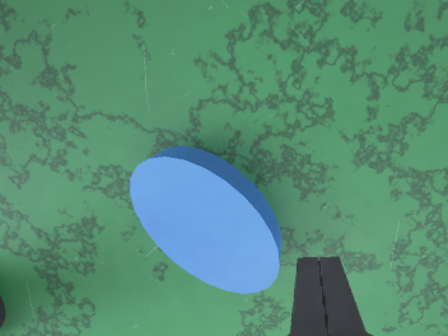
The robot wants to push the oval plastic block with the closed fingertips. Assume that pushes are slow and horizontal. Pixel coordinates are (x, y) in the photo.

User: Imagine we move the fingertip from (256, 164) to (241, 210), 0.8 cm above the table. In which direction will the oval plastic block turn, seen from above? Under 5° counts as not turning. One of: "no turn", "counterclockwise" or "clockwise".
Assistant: clockwise
